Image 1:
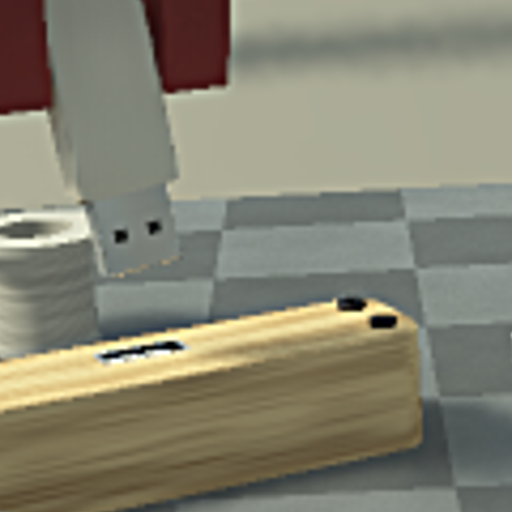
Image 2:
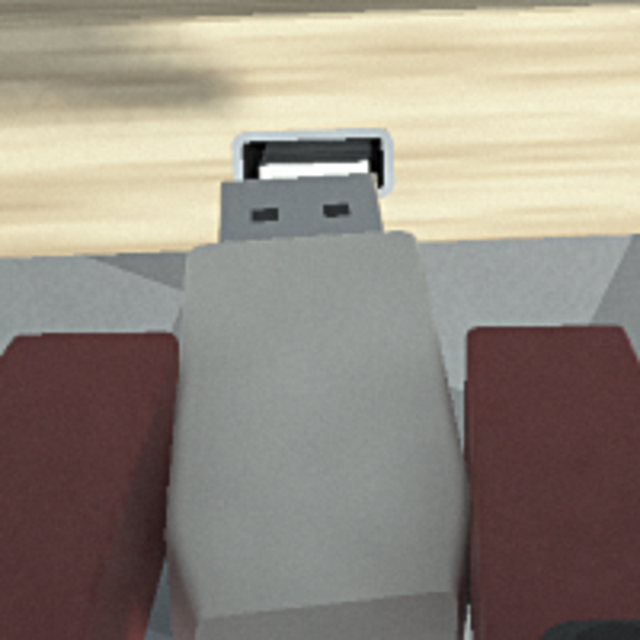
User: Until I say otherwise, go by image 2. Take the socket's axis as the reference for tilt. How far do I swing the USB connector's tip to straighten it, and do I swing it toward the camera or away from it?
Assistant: 4°, away from the camera
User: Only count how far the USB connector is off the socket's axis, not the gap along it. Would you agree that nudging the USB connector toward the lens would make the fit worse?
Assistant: Yes
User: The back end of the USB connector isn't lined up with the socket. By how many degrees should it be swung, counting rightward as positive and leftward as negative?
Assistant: -7°
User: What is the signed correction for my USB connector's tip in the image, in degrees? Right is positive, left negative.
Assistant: 7°
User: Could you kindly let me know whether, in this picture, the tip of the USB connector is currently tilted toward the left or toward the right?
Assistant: The tip is tilted toward the left.
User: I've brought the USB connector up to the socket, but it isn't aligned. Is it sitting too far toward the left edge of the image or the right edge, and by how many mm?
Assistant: The left edge, 0.6 mm
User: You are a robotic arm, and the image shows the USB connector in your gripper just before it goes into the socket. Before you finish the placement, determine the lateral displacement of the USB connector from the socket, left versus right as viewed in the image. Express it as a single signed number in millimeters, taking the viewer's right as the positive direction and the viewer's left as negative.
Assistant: -0.6 mm
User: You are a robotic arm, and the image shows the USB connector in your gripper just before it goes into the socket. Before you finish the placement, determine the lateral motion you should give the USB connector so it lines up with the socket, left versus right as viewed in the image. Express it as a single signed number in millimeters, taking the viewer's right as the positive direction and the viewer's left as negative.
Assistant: +0.6 mm
